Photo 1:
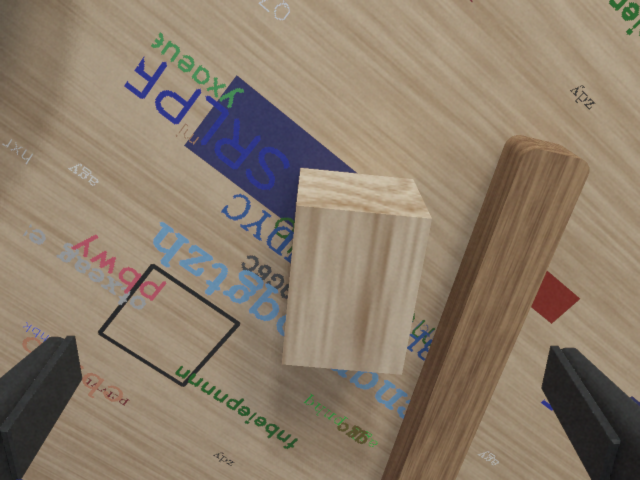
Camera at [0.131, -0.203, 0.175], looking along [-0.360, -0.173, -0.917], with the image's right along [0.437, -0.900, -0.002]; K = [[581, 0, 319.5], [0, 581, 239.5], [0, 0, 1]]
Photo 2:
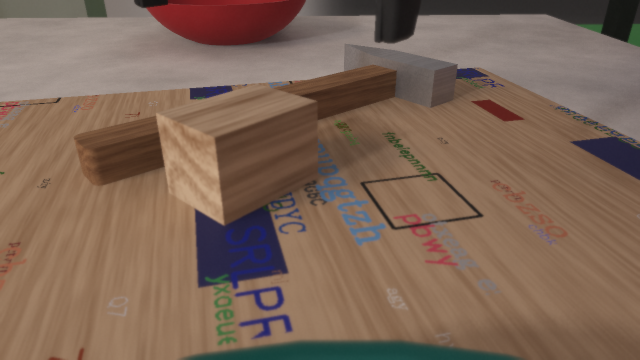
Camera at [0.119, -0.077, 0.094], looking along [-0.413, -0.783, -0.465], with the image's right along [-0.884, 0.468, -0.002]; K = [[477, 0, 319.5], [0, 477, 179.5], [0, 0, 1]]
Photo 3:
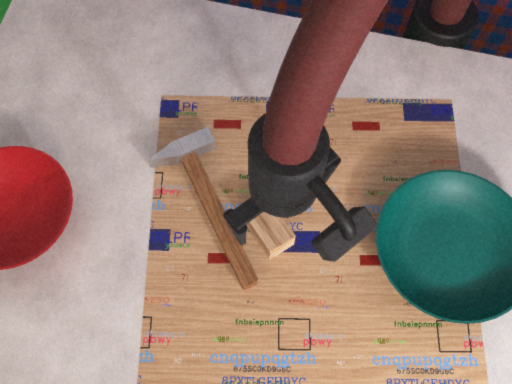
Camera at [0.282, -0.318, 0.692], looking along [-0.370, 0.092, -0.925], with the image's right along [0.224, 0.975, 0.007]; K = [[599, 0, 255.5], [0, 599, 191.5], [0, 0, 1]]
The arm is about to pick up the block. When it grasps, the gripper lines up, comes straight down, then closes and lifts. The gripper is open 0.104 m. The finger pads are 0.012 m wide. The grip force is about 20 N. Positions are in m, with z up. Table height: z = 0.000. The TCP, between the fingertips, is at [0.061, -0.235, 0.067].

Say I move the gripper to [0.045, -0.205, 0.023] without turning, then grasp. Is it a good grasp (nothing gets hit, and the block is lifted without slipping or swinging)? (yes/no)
no

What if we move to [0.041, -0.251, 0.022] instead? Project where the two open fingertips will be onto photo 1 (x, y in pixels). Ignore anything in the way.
[164, 340] and [498, 347]

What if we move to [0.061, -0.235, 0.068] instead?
[77, 360] and [547, 370]
